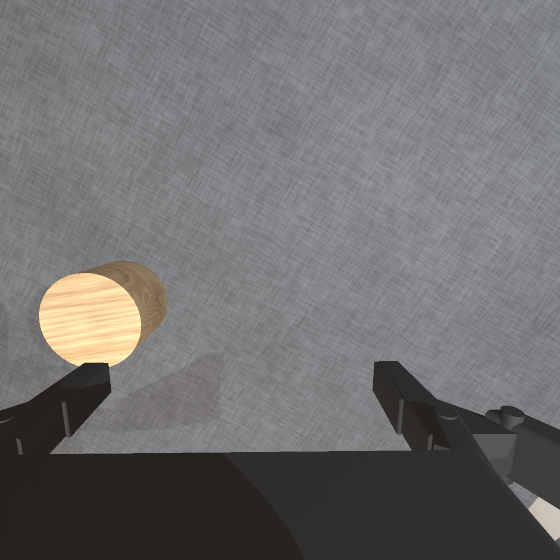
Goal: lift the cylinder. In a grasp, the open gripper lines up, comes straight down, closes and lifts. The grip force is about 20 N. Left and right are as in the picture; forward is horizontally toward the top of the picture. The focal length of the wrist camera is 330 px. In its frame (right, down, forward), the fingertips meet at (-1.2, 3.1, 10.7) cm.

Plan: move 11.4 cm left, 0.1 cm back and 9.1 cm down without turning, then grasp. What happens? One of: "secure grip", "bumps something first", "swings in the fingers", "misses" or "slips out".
bumps something first

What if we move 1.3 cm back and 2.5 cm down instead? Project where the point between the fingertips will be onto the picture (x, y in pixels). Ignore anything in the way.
(249, 376)

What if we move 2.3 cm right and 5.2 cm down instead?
(300, 323)
